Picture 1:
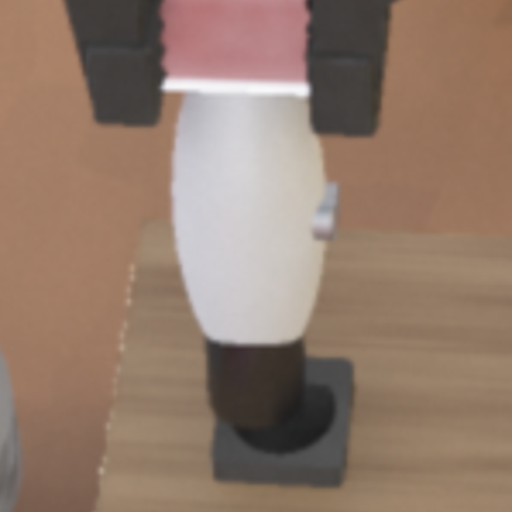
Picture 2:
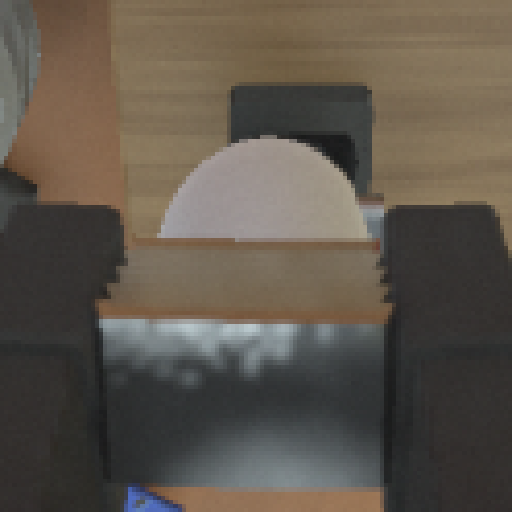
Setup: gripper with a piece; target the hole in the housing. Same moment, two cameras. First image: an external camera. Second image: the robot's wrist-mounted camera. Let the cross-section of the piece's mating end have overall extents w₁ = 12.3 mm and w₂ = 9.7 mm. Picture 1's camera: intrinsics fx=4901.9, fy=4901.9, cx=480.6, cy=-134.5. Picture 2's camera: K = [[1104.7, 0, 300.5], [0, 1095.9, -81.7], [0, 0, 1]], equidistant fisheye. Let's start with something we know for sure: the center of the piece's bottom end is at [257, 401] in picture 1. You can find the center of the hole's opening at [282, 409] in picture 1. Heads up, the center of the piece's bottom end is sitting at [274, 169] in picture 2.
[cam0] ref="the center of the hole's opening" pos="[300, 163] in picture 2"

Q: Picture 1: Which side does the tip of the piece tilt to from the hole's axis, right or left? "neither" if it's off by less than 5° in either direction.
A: neither
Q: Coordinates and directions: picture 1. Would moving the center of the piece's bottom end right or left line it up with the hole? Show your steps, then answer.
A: Tip at [257, 401], hole at [282, 409]
Gap along the axis ≈ 1.4 mm
Pushed straight in, it lands at [257, 407]
Its miss has a component of 24.2 px left
Scale that way ≈ 8.07 px/mm
Offset = 24.2 / 8.07 = 3.0 mm
Answer: right
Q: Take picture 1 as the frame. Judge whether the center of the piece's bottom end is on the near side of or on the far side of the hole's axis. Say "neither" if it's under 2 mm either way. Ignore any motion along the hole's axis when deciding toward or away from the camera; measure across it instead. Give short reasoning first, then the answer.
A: Picture 1: tip at [257, 401], hole at [282, 409]
Picture 2: tip at [274, 169], hole at [300, 163]
Let g be the gap along the axis, d the offset away from picture 1's camera, and s the offset to the right in picture 1
s ≈ -3.0 mm
In picture 1 it looks 1.3 mm out along the axis: 0.57 g + 0.82 d = 1.3
In picture 2 it looks 0.6 mm out along the axis: 0.54 g - 0.83 d - 0.14 s = 0.6
Solving: g = 1.3 mm, d = 0.7 mm
Answer: neither
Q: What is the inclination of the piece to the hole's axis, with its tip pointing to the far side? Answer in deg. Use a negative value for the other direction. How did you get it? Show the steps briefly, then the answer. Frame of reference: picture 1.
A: Tip at [257, 401]
50 mm back along its center line: [243, 57]
If it were straight, that would be at [232, 155]
The difference has a component of 112.5 px to the far side
At about 6.69 px/mm, that's 112.5 / 6.69 = 16.8 mm
Its tail end leans asin(16.8 / 50) = 20° that way, so its tip points to the near side
Answer: -20
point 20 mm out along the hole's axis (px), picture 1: [273, 315]
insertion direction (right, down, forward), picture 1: [0.02, 0.65, 0.76]
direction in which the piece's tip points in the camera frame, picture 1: [0.01, 0.87, 0.49]
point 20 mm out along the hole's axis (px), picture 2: [303, 267]
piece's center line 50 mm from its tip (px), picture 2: [254, 322]
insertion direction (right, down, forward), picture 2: [-0.01, -0.34, 0.94]
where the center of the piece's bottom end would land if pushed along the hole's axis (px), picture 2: [274, 162]
